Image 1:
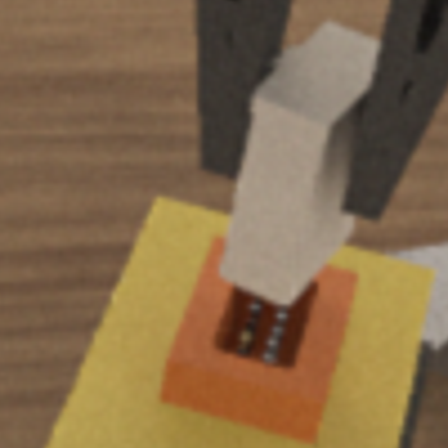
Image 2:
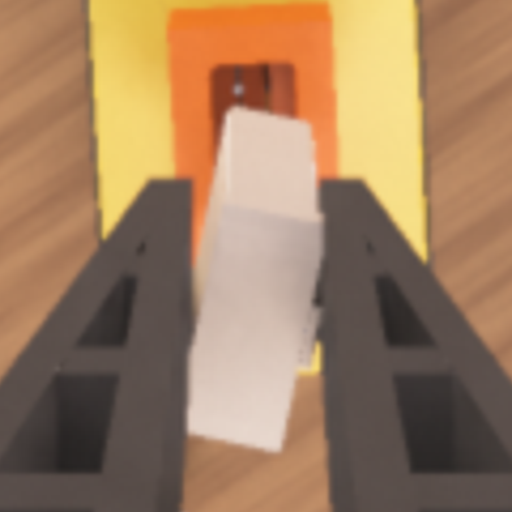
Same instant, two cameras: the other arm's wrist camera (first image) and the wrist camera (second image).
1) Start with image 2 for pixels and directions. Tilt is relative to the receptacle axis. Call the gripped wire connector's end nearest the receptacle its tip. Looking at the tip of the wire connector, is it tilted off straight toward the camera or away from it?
Away

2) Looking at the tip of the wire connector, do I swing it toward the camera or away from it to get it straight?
Toward

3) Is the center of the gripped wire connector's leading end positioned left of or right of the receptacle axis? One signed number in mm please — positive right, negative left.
-0.6

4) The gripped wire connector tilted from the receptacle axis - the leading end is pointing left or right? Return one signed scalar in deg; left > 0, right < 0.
-1

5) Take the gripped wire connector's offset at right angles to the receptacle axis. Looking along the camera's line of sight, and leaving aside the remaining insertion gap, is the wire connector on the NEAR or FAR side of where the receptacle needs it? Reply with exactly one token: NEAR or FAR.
FAR

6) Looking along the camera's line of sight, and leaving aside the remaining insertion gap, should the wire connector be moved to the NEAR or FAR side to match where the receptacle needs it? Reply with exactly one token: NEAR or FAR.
NEAR

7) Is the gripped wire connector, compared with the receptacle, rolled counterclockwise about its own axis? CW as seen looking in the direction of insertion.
no

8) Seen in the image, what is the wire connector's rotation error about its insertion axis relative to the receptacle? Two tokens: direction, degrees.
clockwise 15

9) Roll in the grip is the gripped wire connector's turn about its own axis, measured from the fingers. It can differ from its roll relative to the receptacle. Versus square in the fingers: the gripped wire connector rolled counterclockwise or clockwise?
clockwise
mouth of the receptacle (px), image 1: x=266, y=314
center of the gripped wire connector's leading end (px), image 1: x=286, y=254
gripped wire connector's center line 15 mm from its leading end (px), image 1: x=311, y=144
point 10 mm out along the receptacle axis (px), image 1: x=282, y=240
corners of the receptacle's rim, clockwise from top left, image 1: x=241, y=260, x=320, y=281, x=293, y=371, x=209, y=348
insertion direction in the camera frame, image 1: [-0.10, 0.89, 0.45]
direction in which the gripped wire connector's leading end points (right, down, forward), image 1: [-0.10, 0.86, 0.50]
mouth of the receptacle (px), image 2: x=256, y=151
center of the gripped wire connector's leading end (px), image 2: x=252, y=202
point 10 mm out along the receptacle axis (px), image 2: x=258, y=197
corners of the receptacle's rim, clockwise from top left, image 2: x=207, y=65, x=296, y=60, x=304, y=235, x=216, y=241
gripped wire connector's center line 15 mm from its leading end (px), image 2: x=251, y=274
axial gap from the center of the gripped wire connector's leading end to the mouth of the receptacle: 7.1 mm
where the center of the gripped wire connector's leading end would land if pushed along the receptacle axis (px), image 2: x=251, y=168
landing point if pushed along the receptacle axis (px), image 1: x=274, y=307
